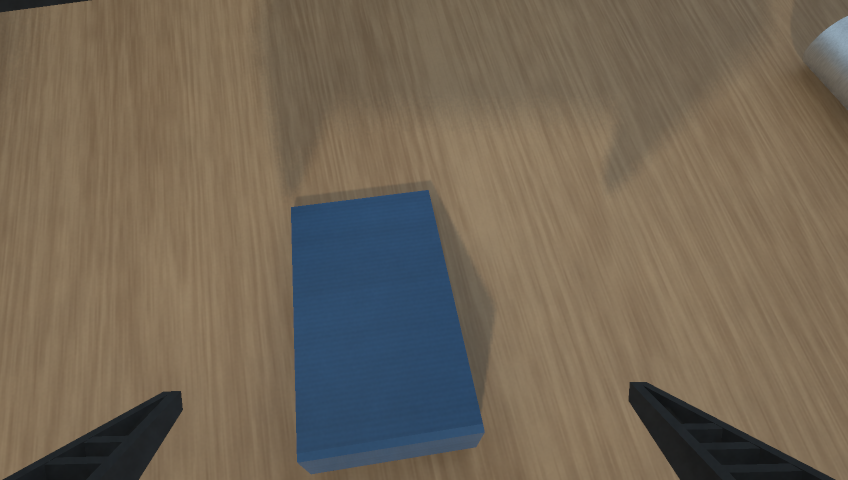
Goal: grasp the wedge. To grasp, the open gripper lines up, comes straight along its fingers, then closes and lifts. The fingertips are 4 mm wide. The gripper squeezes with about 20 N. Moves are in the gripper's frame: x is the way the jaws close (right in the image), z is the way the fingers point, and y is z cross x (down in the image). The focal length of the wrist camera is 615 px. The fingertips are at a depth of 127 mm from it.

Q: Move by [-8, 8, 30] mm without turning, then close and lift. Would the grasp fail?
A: No.

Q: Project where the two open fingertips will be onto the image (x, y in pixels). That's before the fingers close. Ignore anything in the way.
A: [195, 374] and [554, 367]
